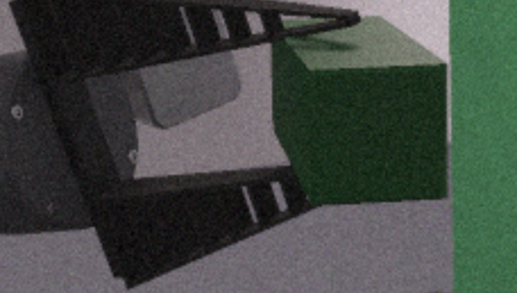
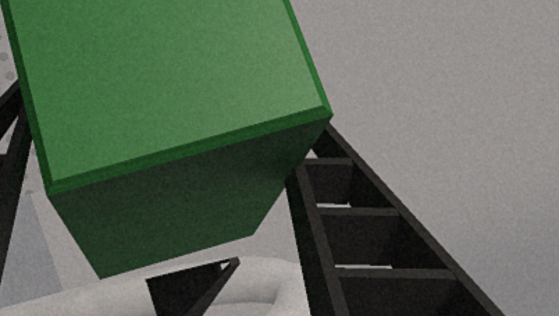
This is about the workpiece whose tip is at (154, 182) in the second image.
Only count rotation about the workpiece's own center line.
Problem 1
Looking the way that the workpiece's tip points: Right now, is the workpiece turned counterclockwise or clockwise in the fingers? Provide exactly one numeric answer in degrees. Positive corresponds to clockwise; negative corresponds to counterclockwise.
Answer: -16.7

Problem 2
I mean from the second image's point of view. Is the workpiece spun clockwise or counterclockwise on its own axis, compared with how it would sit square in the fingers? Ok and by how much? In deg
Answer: 16.7° counterclockwise

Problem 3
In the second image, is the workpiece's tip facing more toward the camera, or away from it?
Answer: away
